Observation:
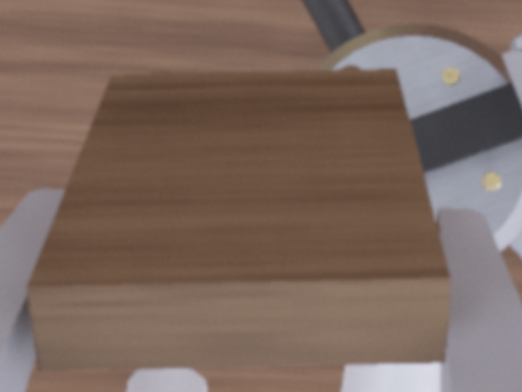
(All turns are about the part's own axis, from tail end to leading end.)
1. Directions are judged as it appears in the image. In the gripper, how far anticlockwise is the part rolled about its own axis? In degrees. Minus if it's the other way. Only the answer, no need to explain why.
+2
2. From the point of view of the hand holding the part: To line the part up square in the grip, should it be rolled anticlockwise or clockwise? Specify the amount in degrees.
Clockwise, 2°
